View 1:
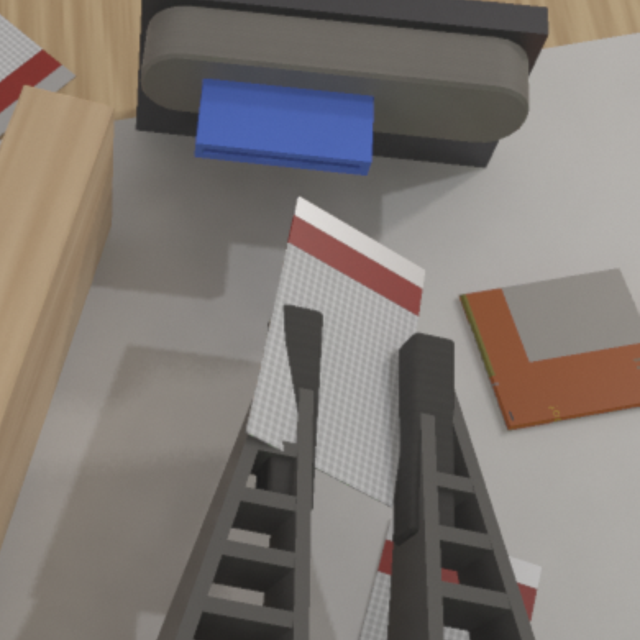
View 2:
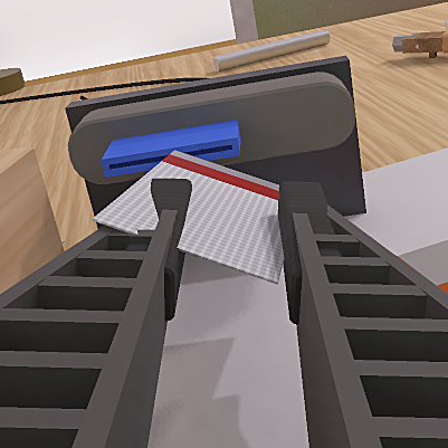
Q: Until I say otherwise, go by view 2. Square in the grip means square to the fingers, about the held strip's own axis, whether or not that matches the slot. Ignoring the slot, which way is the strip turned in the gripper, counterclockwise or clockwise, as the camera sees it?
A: It's turned clockwise in the gripper.
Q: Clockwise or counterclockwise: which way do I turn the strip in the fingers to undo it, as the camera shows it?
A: counterclockwise
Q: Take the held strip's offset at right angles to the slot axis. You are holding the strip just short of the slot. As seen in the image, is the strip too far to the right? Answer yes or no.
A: Yes
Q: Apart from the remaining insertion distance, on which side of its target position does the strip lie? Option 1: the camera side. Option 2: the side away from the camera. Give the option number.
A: 1
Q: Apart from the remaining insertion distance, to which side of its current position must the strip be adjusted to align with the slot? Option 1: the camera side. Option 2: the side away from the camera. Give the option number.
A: 2
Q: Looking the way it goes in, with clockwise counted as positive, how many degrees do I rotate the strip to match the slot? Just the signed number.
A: -26
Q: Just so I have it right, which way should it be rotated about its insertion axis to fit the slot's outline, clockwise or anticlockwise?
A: Anticlockwise
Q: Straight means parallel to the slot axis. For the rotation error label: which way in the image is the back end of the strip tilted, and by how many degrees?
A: Left, 9°
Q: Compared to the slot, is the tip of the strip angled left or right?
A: Right.
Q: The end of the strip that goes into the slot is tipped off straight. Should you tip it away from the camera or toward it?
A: toward
